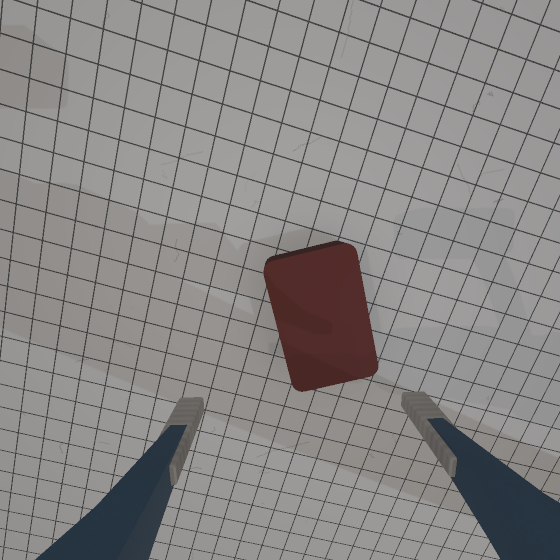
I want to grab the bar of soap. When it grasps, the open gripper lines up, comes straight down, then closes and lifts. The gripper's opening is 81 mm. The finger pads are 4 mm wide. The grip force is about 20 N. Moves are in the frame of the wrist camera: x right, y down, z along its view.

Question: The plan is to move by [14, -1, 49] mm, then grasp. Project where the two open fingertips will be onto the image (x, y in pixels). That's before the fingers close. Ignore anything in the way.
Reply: [250, 365] and [389, 362]

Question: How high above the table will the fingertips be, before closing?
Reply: 19 mm

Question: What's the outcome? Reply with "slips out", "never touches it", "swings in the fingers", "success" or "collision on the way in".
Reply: success
